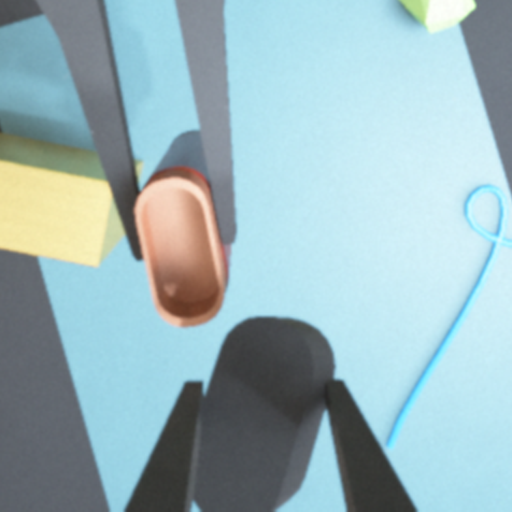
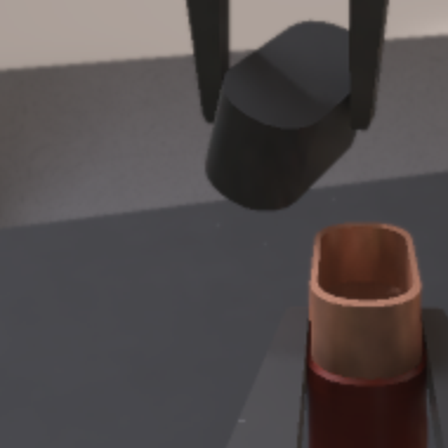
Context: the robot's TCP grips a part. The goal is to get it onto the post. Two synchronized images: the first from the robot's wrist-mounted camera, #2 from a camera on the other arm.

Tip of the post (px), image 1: (180, 253)
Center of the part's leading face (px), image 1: (277, 408)
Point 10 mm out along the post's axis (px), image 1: (176, 267)
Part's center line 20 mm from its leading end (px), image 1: (250, 417)
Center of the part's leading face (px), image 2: (282, 149)
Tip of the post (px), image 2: (364, 259)
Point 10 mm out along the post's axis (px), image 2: (363, 201)
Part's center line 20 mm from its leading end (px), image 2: (302, 74)
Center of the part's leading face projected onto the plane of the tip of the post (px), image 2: (283, 191)
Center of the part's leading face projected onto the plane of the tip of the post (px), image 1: (276, 388)
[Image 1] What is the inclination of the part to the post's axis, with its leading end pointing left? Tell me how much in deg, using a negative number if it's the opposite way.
-20.3
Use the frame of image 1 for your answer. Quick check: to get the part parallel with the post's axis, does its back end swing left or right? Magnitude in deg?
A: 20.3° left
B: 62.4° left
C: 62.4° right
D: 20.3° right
D
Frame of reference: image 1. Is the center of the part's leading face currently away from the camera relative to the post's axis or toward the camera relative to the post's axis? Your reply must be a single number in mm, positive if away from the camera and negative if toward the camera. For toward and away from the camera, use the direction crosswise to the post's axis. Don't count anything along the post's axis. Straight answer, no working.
31.7
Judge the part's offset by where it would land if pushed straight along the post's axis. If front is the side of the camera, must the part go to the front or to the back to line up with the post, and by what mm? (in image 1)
To the front, 31.7 mm.
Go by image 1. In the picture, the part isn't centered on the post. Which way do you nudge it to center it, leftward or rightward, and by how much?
Leftward, 25.7 mm
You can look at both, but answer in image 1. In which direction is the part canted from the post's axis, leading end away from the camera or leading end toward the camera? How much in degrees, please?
Away, 21.8°
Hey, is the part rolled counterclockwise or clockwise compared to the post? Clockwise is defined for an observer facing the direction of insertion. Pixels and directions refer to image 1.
Clockwise
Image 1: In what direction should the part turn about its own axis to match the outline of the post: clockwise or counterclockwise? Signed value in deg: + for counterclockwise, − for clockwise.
27.0
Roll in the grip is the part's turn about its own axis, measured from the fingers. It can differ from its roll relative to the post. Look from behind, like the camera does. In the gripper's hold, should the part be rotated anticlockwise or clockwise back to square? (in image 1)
It should be rotated anticlockwise by 20.8 degrees.
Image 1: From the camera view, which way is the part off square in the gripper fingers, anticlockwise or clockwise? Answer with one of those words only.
clockwise
